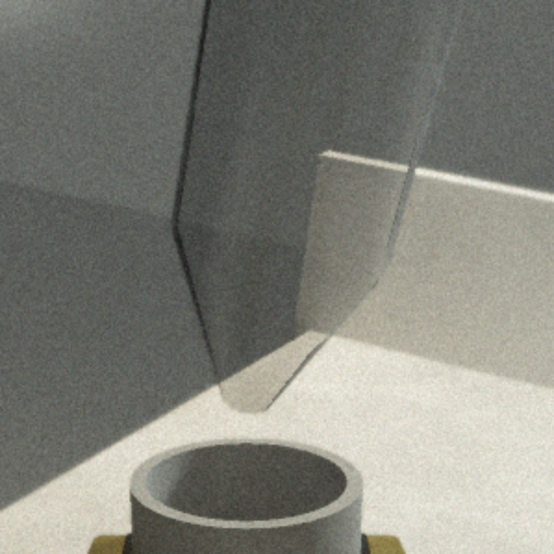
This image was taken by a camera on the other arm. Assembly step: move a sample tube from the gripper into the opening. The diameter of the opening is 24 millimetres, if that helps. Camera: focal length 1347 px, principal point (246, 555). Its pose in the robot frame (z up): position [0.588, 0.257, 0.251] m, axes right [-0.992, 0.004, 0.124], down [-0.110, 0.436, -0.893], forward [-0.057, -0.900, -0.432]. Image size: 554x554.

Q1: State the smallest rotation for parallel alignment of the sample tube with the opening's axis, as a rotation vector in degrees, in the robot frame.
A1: [17, 10, -2]
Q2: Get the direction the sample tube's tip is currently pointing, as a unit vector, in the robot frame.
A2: [0.05, -0.29, -0.96]
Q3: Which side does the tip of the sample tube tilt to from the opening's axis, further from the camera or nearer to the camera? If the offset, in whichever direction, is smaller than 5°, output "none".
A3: further
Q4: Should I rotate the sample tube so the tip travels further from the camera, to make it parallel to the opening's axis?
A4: no
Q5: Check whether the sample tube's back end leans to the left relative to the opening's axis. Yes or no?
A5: no
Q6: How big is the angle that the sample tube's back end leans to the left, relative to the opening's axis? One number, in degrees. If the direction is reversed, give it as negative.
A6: -10
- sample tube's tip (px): (246, 398)
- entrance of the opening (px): (246, 479)
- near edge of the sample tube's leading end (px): (245, 413)
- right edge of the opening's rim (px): (347, 479)
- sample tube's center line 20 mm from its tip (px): (279, 247)
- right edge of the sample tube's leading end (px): (271, 402)
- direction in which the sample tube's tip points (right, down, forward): [-0.17, 0.72, 0.67]
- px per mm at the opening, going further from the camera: 3.2
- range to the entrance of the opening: 16.1 cm
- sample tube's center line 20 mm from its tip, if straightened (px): (246, 224)
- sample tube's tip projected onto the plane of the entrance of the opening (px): (246, 480)
